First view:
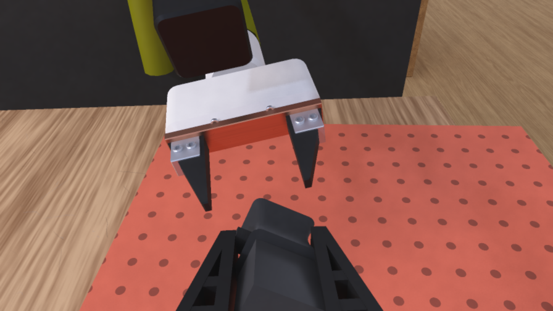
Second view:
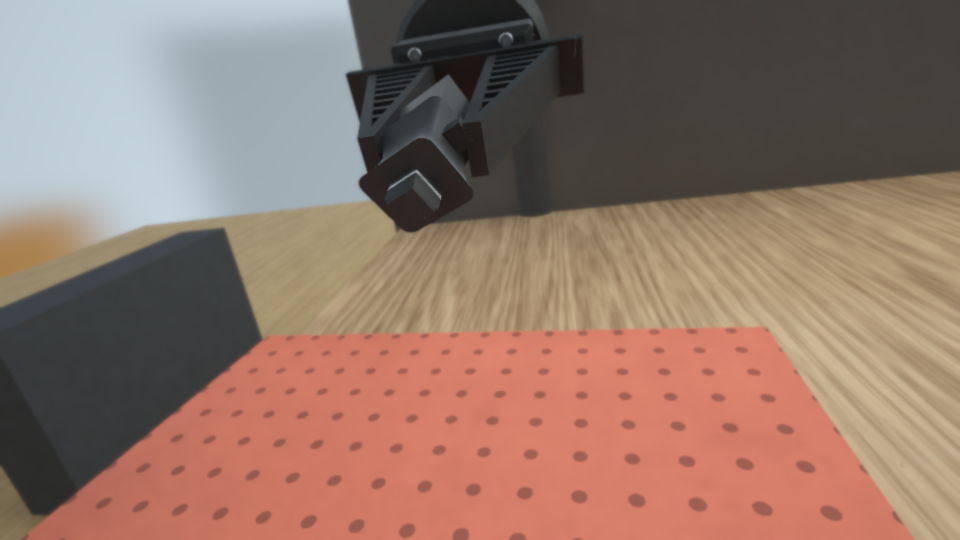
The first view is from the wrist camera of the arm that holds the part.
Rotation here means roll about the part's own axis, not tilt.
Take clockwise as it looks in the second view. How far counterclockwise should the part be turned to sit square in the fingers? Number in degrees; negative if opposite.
-26
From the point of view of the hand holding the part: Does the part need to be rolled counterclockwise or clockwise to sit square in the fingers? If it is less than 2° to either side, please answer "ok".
Counterclockwise
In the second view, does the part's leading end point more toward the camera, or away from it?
Toward
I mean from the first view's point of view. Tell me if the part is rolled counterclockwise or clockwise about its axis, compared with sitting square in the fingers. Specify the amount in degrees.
Clockwise, 26°
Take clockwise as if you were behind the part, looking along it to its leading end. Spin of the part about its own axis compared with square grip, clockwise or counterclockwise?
Clockwise
